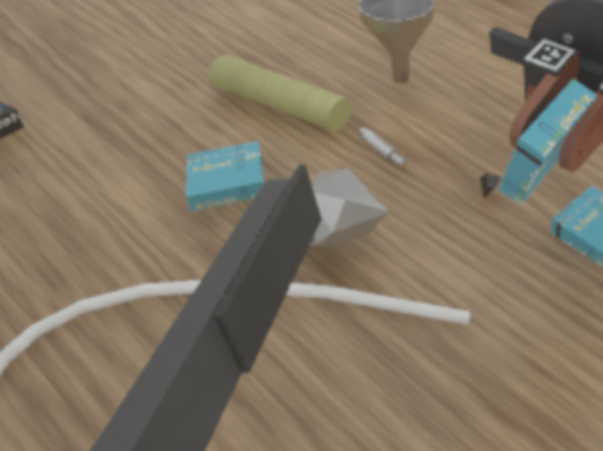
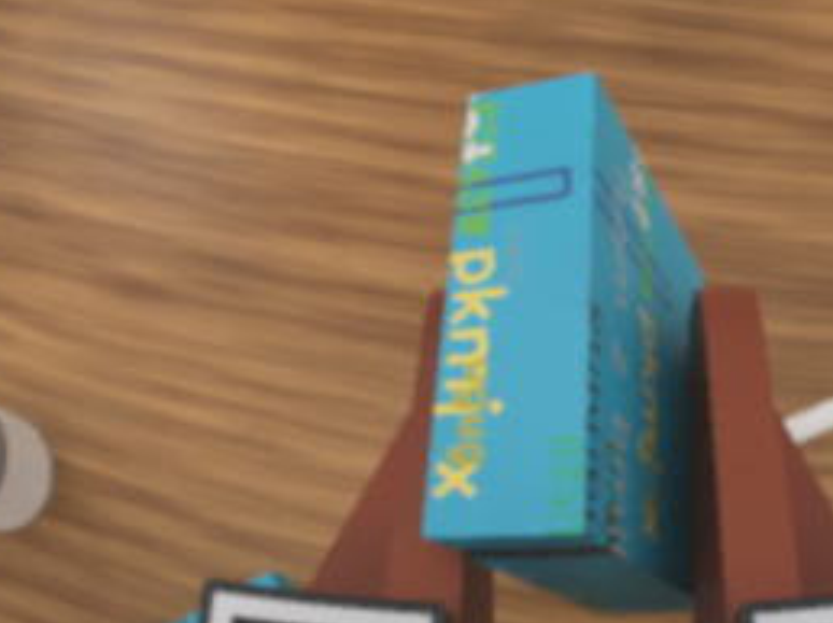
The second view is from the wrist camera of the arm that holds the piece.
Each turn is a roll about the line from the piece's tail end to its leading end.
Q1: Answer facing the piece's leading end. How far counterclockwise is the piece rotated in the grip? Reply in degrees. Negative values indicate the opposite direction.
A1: -19
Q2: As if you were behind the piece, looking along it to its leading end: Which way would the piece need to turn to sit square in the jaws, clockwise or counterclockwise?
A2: Clockwise
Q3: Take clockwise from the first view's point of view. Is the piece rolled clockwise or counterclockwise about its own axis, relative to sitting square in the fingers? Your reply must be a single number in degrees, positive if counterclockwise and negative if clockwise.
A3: -19
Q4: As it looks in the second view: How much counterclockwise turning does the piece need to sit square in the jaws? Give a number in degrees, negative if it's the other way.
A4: -19
